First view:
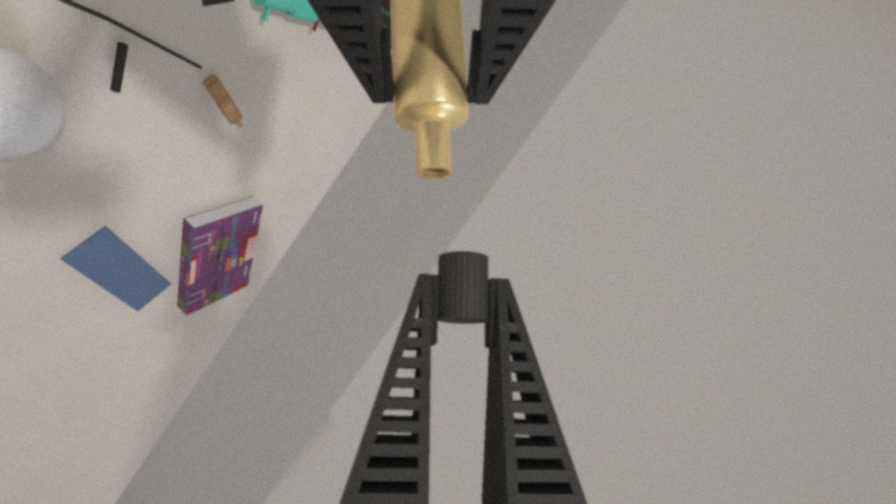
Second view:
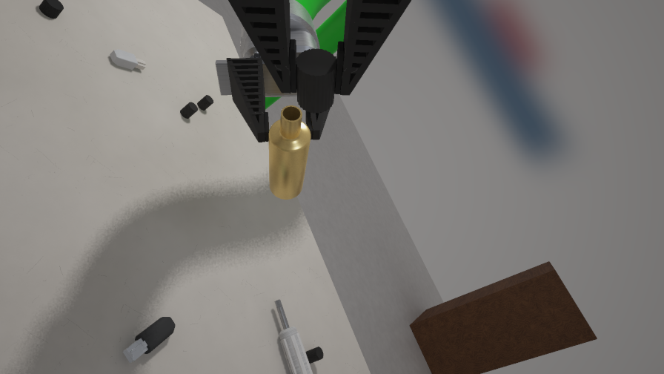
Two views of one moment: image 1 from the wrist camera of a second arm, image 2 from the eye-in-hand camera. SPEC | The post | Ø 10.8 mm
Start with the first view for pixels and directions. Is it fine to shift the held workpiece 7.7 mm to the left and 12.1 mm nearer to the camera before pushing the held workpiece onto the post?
Not yet. Tilt the held workpiece's back end 4.3° to the right and 5.1° further from the camera, pivoting on its leading end. Then make that move, and guide it straight on.
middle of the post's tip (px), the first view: (434, 173)
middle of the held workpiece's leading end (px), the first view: (463, 257)
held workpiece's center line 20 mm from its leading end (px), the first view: (462, 320)
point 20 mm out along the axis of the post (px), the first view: (437, 238)
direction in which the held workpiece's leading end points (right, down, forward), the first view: [0.03, -0.96, 0.27]
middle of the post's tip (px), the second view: (291, 113)
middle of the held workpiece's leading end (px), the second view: (315, 99)
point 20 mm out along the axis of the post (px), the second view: (293, 85)
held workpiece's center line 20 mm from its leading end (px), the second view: (316, 61)
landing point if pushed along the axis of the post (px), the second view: (310, 132)
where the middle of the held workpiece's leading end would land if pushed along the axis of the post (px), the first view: (459, 184)
